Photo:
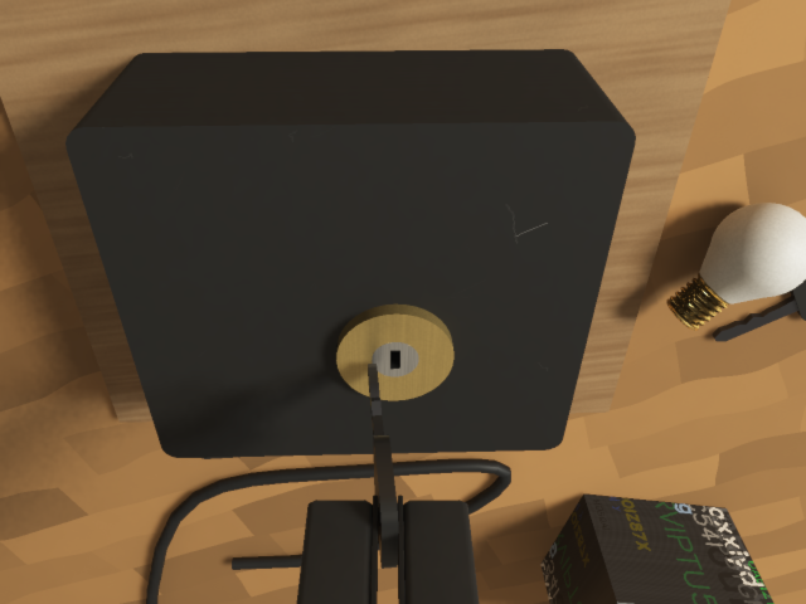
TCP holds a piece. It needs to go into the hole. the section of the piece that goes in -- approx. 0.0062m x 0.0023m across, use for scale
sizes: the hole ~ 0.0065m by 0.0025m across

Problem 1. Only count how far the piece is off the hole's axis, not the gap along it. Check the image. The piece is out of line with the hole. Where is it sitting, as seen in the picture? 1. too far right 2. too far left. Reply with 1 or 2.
2
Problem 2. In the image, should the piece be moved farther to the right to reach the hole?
Yes
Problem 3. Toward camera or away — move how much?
0.9 mm toward the camera.
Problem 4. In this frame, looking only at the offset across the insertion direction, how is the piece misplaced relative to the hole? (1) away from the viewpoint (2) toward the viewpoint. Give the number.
1
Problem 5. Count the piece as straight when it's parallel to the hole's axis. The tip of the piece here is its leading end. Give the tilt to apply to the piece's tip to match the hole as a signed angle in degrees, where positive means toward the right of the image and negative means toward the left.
+3°
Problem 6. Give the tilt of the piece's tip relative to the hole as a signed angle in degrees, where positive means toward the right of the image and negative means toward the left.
-3°
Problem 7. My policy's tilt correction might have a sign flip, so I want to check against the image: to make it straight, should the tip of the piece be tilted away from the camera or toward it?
The tip should be tilted away from the camera.
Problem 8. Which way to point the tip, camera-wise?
Away from the camera.
